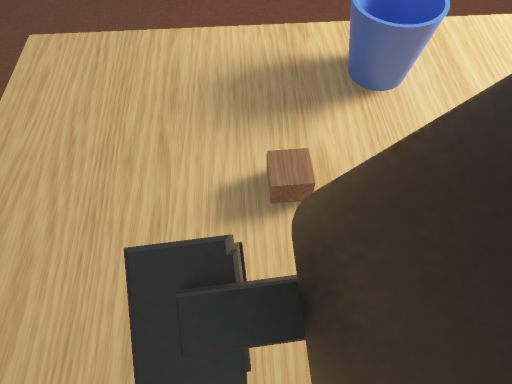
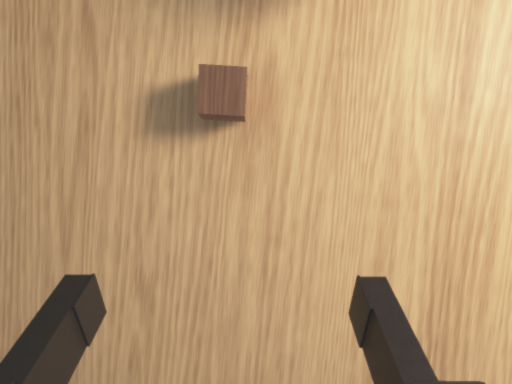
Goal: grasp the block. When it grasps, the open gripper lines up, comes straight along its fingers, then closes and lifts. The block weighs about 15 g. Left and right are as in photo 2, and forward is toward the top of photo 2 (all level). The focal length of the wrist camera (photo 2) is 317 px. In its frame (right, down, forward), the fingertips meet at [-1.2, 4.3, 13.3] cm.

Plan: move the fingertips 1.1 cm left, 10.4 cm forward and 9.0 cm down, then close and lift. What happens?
It's held firmly, and lifts cleanly.

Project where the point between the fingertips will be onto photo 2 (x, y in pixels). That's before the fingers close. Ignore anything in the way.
[220, 92]

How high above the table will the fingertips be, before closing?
1.9 cm

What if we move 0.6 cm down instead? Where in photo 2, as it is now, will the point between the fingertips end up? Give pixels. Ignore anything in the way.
[228, 289]

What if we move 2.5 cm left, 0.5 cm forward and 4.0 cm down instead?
[186, 256]

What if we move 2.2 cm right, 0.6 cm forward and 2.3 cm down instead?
[276, 264]
